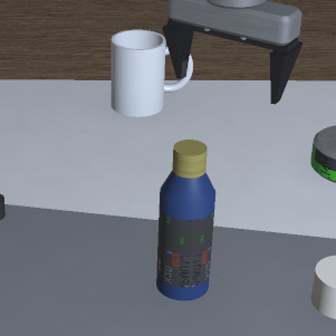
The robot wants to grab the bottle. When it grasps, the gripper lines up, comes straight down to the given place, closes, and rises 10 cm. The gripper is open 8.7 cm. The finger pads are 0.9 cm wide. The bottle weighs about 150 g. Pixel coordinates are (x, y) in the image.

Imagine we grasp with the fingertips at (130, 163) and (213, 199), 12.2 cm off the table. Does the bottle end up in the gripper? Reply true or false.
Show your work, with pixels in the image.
Way in: clear.
Between the pads: nothing. They close 0.9 cm to the side of it.
Answer: false
